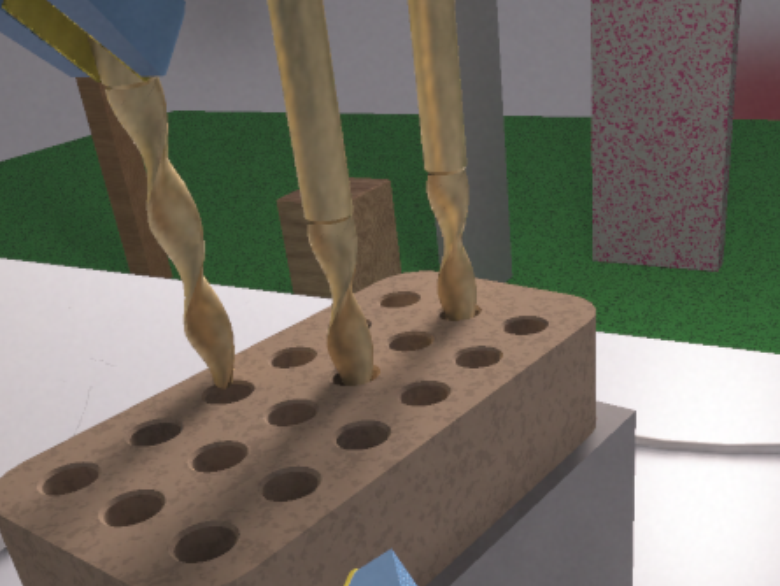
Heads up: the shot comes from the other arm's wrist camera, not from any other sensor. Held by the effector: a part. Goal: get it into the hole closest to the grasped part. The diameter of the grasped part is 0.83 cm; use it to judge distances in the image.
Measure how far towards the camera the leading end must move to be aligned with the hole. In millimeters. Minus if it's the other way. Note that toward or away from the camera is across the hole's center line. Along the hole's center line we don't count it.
5.4
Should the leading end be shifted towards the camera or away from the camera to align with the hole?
Towards
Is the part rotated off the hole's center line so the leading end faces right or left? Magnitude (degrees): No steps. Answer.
3° right
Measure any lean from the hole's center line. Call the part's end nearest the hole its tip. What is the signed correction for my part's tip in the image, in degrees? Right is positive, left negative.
-3°
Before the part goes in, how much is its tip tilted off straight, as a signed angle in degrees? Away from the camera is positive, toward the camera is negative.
+7°
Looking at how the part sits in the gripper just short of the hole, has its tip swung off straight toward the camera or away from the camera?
Its tip has swung 7° away from the camera.
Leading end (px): (223, 377)
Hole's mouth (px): (228, 392)
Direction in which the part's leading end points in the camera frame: [0.09, 0.79, 0.61]
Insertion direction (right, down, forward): [0.08, 0.86, 0.50]
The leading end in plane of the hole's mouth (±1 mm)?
Yes
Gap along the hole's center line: 0.6 mm
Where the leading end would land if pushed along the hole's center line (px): (223, 380)
